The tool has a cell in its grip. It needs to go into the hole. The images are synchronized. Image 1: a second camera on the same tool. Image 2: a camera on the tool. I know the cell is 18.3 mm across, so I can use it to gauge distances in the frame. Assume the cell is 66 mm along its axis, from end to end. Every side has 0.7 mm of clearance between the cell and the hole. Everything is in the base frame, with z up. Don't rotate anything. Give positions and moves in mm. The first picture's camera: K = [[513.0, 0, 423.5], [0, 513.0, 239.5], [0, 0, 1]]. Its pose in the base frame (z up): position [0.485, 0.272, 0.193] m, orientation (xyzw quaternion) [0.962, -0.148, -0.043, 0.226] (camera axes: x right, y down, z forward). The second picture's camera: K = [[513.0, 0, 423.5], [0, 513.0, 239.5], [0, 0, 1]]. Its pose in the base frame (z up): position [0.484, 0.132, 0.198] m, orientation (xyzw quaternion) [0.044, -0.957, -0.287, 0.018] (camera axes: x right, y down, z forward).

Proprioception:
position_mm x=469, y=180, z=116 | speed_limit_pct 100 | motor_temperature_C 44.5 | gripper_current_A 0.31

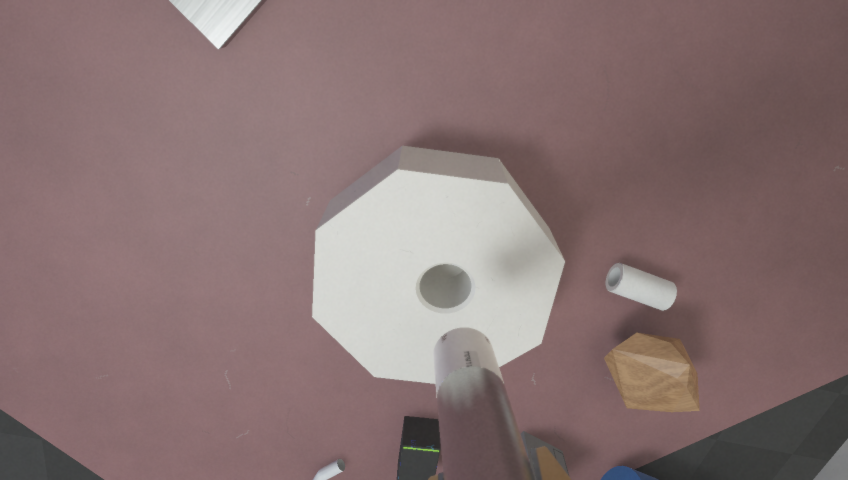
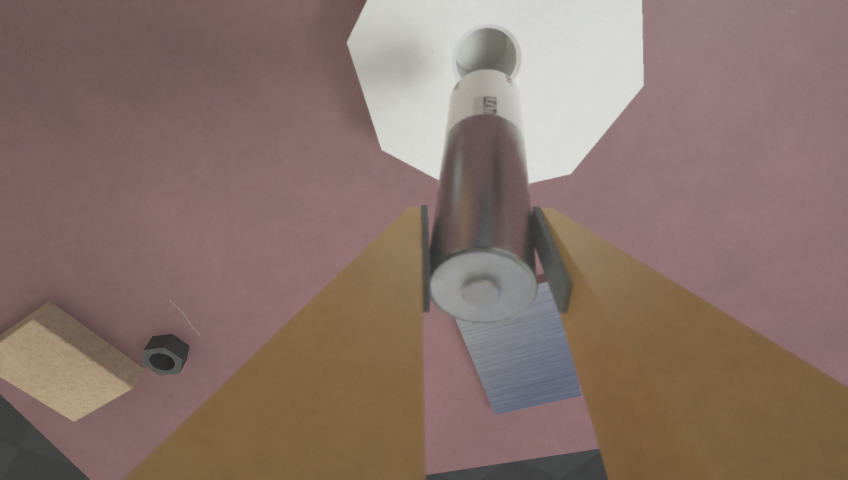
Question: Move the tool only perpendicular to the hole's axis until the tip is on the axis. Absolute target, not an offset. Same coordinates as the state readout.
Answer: x=464, y=179, z=116
